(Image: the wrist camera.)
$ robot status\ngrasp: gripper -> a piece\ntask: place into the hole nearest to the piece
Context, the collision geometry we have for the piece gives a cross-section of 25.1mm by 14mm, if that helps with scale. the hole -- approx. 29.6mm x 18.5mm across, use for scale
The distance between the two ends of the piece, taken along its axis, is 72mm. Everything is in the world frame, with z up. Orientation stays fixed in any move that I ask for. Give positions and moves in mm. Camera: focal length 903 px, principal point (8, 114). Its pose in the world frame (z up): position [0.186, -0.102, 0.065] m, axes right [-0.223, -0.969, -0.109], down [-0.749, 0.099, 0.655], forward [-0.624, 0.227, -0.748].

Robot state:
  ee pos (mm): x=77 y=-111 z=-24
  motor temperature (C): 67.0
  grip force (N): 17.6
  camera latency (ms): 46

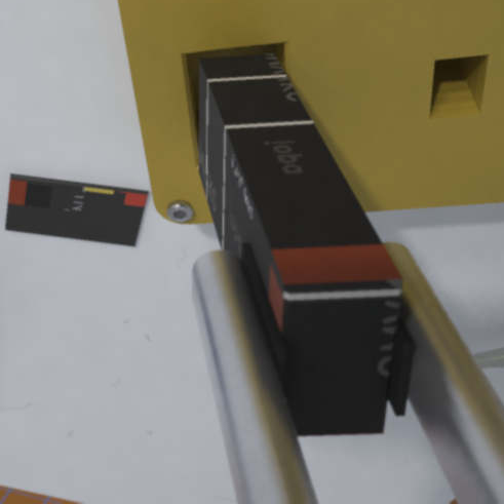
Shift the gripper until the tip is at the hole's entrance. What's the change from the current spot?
x=-2 y=-1 z=-4
